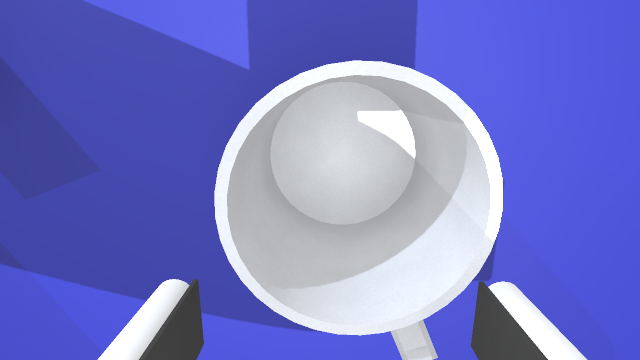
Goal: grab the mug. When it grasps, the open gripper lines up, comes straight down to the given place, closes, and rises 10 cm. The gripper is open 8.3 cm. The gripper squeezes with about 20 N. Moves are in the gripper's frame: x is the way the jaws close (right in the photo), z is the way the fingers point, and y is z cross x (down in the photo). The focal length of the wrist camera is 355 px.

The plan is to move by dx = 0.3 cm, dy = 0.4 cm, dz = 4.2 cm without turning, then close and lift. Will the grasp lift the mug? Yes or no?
Yes

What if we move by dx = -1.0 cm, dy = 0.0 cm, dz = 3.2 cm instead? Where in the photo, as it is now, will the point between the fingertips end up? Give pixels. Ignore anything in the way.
(308, 263)

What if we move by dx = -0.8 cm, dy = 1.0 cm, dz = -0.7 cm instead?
(309, 358)
